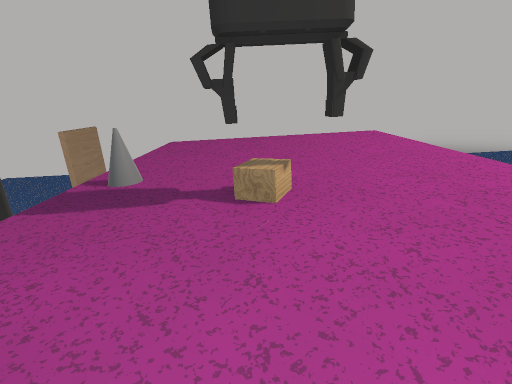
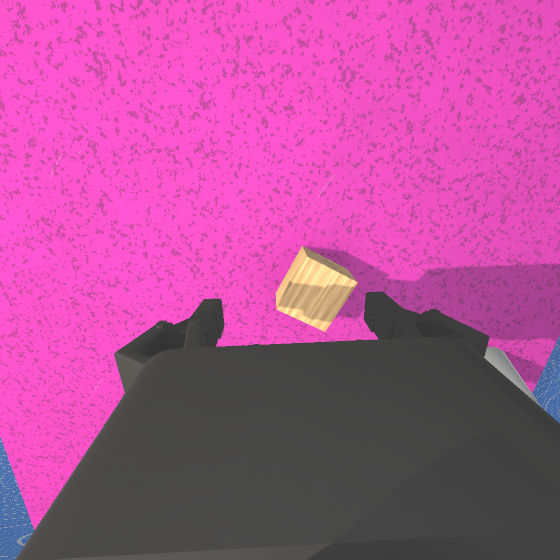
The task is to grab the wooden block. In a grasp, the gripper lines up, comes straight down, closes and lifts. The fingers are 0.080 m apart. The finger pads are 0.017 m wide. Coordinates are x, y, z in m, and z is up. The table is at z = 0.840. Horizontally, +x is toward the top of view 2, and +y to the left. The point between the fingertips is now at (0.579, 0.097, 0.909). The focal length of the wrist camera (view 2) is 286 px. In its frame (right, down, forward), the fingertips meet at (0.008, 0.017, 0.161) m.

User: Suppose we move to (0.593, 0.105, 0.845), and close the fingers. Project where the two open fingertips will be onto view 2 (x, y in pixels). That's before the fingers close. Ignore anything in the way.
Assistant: (224, 256) and (330, 252)

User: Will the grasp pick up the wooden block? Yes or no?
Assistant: No

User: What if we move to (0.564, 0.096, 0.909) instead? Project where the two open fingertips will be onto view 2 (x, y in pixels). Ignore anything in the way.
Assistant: (226, 335) and (363, 329)

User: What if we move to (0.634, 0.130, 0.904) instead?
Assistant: (152, 210) and (309, 204)

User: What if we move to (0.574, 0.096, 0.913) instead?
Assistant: (224, 324) and (367, 317)

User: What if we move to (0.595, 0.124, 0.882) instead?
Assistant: (185, 269) and (312, 264)

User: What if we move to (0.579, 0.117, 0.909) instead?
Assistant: (187, 312) and (329, 306)

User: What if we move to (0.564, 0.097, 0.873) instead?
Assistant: (232, 306) and (346, 302)

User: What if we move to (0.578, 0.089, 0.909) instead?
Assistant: (237, 313) and (377, 307)
